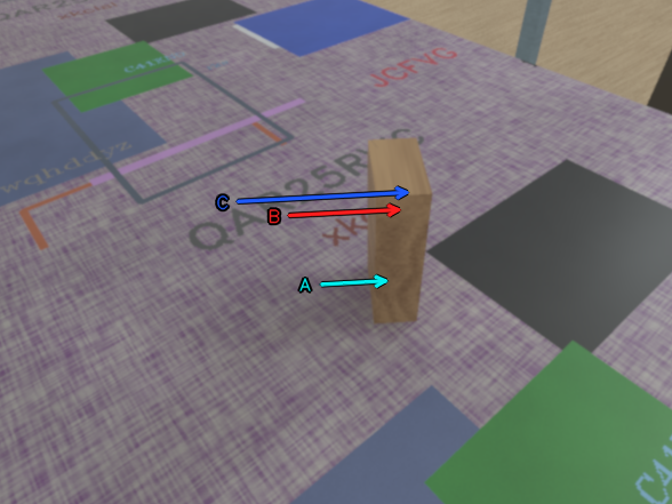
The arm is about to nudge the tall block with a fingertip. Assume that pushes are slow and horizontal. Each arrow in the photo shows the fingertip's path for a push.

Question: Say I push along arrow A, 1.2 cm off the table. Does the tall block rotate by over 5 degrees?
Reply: Yes
